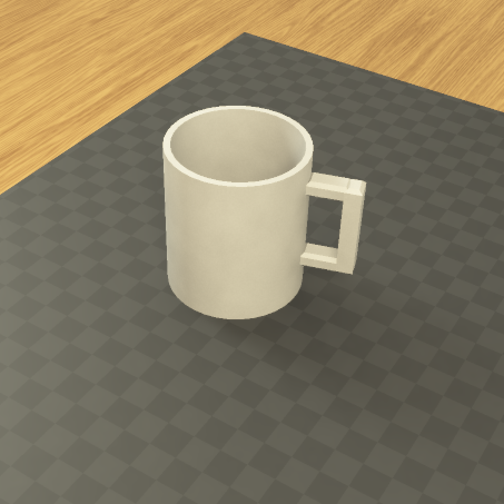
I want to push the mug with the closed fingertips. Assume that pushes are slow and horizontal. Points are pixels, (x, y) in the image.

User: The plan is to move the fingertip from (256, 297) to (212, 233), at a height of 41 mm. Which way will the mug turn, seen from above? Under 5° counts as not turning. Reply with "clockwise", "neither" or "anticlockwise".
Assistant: clockwise
